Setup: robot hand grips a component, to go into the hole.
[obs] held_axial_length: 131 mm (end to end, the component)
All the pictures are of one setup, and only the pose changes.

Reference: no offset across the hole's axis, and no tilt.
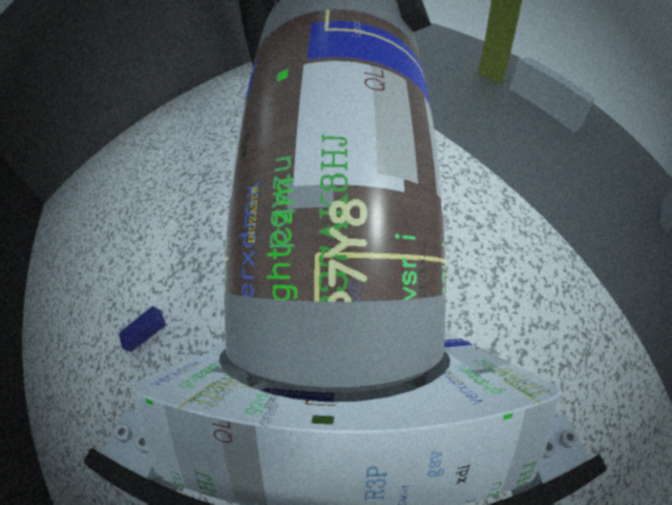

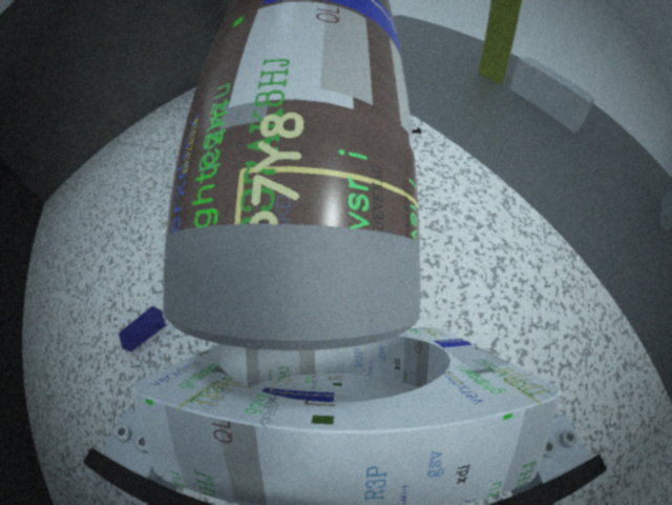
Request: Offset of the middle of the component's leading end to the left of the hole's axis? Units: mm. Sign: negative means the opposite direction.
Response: 12
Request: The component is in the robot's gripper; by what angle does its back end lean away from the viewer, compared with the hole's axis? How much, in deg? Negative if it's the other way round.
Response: 0
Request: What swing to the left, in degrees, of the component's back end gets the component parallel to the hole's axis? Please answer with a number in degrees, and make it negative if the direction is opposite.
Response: 0
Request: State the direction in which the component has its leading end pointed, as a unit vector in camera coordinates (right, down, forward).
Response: [-0.01, 0.99, -0.11]
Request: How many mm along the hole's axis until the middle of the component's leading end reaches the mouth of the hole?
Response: 11 mm

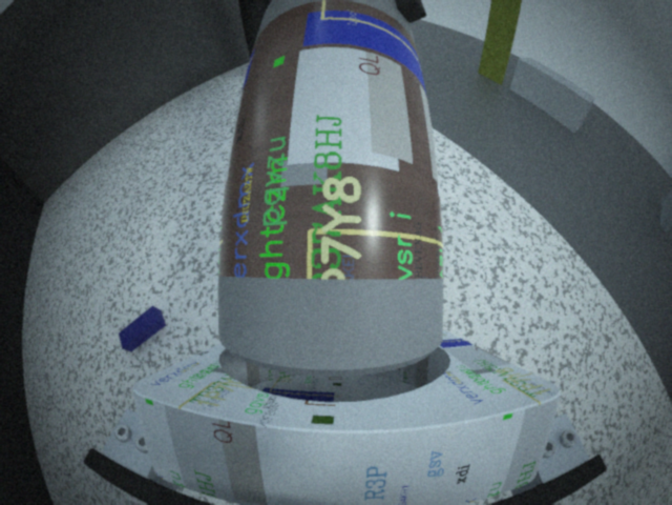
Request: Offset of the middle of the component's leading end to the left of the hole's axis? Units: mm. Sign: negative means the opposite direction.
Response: 1
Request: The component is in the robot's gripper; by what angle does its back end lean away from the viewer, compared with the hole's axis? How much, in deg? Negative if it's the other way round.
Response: 0
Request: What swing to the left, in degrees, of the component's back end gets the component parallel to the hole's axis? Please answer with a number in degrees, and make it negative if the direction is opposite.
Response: 0
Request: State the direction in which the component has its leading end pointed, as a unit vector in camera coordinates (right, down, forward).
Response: [-0.01, 0.99, -0.11]
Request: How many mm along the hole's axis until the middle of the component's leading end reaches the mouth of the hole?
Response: 4 mm

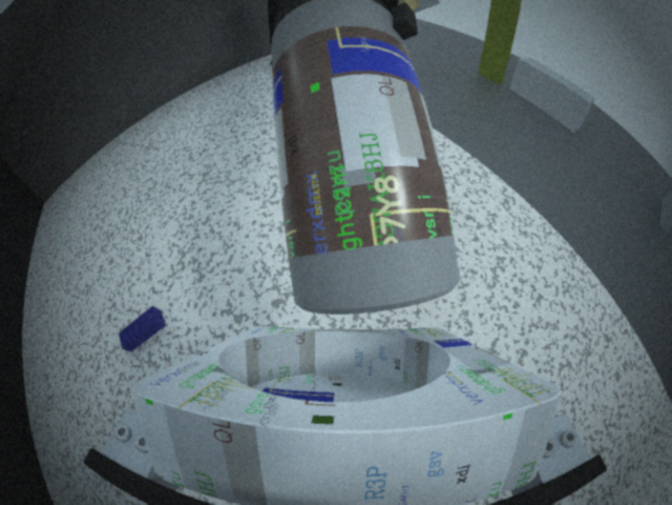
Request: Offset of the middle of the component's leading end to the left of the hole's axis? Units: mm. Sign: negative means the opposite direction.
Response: -14
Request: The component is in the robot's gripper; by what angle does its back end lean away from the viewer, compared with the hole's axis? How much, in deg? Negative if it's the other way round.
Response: -6
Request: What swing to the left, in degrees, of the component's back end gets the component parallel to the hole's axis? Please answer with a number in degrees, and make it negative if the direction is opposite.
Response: -8
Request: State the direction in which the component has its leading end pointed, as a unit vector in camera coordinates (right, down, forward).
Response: [0.14, 0.99, -0.02]
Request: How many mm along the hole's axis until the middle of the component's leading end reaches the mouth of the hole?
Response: 16 mm

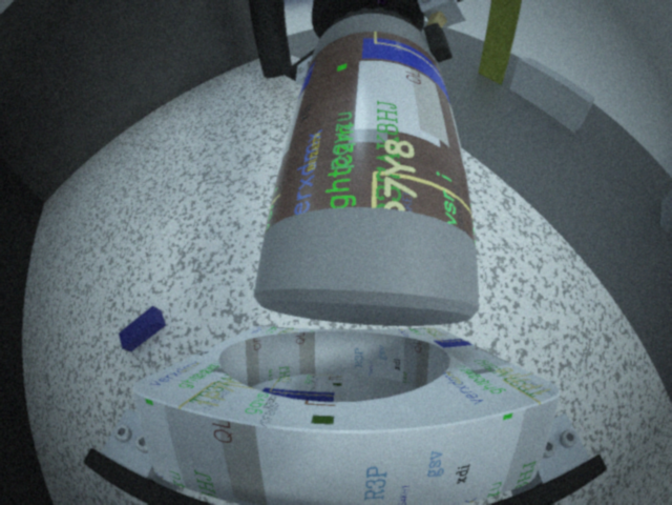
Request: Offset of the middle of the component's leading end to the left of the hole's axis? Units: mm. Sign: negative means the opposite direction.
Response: -9
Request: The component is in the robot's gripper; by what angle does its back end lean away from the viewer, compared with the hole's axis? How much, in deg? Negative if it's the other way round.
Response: 13
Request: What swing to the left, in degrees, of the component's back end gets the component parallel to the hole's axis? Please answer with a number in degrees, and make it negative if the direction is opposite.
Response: 4
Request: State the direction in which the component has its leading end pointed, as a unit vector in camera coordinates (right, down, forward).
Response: [-0.09, 0.94, -0.33]
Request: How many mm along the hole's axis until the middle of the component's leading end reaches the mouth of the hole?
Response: 11 mm

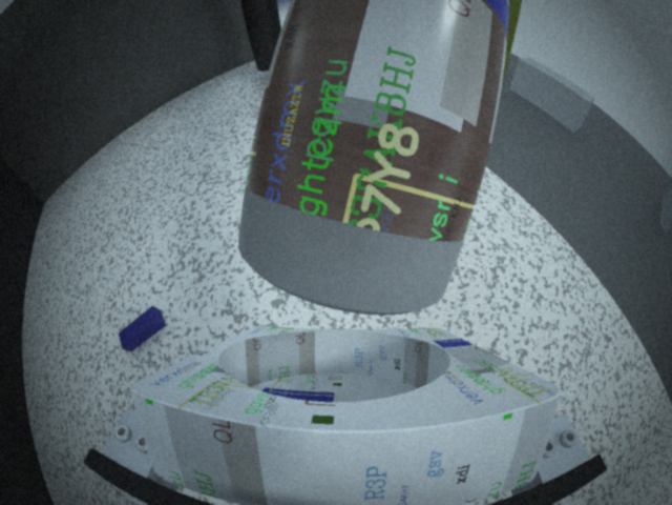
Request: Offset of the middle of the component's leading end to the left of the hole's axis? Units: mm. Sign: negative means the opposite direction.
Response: -2
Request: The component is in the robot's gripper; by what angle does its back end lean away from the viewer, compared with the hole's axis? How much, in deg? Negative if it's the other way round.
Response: -25
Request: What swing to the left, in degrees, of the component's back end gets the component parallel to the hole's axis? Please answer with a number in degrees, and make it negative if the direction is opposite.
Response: 12
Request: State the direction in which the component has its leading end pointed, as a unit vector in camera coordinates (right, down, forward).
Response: [-0.22, 0.93, 0.31]
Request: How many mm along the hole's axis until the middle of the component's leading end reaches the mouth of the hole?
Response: 28 mm

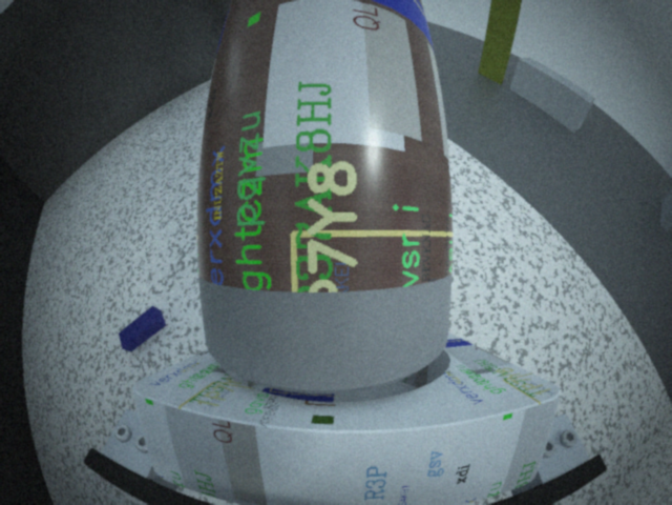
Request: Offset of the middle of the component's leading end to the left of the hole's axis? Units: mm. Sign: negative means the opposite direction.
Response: 2
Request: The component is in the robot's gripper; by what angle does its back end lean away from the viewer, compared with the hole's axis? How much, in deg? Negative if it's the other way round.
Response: -9
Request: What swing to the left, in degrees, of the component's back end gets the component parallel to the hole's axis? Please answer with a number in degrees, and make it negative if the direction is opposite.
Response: -1
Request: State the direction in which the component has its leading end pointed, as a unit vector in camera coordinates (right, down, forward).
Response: [0.01, 1.00, 0.04]
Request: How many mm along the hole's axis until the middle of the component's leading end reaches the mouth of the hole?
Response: 7 mm

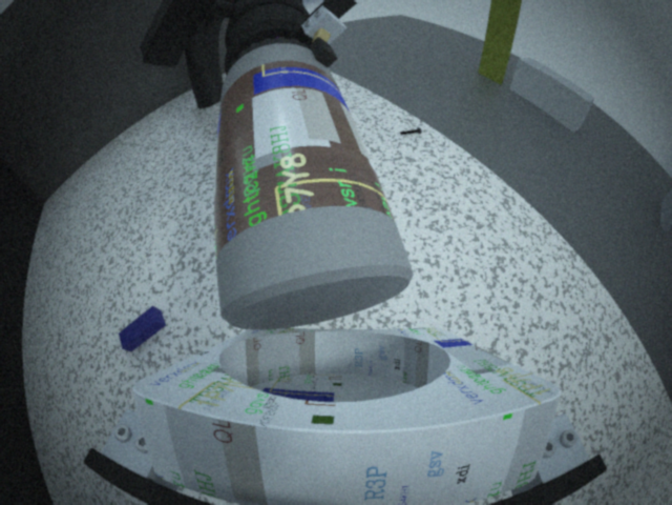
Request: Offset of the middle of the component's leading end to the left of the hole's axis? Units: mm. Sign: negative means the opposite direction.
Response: 4
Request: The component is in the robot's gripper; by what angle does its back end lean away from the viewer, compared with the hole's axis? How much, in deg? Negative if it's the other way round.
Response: 17
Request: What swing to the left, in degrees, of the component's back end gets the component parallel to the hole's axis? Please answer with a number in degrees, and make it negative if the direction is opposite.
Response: -13
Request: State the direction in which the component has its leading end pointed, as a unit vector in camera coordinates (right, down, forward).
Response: [0.24, 0.90, -0.37]
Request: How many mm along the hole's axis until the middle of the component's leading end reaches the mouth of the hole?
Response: 12 mm
